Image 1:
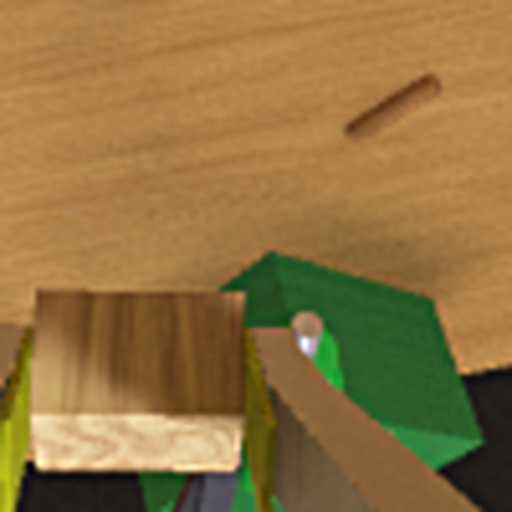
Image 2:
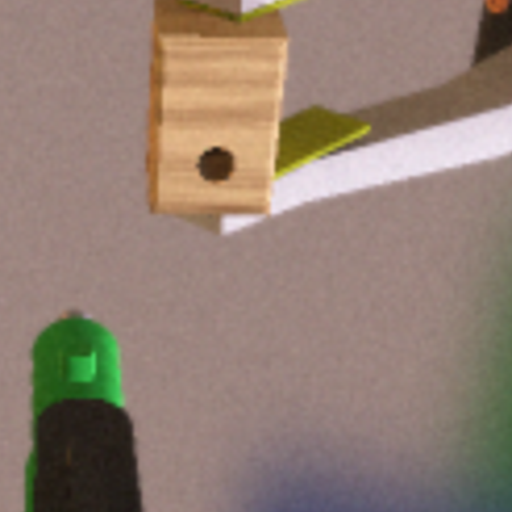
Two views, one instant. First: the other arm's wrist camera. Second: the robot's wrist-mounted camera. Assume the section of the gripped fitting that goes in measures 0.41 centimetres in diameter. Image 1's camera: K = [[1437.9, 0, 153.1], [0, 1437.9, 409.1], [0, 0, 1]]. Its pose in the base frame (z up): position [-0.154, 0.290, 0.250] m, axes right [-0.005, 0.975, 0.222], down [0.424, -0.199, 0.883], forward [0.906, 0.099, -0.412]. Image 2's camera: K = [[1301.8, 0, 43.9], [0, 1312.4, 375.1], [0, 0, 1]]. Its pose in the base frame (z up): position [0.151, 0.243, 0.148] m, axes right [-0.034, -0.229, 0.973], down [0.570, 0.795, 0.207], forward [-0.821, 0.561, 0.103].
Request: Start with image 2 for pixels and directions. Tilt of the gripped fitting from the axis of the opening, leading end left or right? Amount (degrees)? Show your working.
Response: Leading end at [74, 322]
10 mm back along its center line: [75, 364]
If it were straight, that would be at [72, 366]
The difference has a component of 3.3 px right
At about 8.28 px/mm, that's 3.3 / 8.28 = 0.4 mm
Its rear end leans asin(0.4 / 10) = 2° that way, so its leading end points left
So: 2 degrees left
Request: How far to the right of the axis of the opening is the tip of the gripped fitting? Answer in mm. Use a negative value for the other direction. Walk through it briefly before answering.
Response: Leading end at [74, 322], opening at [215, 165]
Gap along the axis ≈ 8.8 mm
Pushed straight in, it lands at [75, 286]
Its miss has a component of 145.9 px left
Scale that way ≈ 7.8 px/mm
Offset = 145.9 / 7.8 = 18.7 mm
So: -18.7
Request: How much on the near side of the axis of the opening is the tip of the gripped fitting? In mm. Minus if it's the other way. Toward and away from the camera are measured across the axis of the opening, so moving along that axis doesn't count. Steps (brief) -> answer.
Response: Image 2: leading end at [74, 322], opening at [215, 165]
Image 1: leading end at [307, 325], opening at [173, 414]
Let g be the gap along the axis, d the offset away from image 2's camera, and s the offset to the right in image 2
s ≈ -18.7 mm
In image 2 it looks 16.0 mm out along the axis: 0.43 g + 0.89 d + 0.12 s = 16.0
In image 1 it looks 16.6 mm across the axis (right is positive): 1.0 d - 0.03 s = 16.6
Solving: g = 9.2 mm, d = 16.0 mm
So: -16.0
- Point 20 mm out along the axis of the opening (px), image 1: [169, 477]
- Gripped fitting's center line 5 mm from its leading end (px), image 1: [302, 343]
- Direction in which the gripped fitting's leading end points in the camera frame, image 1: [0.04, -0.45, -0.89]
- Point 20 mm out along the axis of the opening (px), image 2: [227, 242]
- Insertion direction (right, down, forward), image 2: [0.04, -0.56, 0.83]
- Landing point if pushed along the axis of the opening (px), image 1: [315, 291]
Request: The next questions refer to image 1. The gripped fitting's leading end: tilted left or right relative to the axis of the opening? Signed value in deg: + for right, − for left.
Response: +1
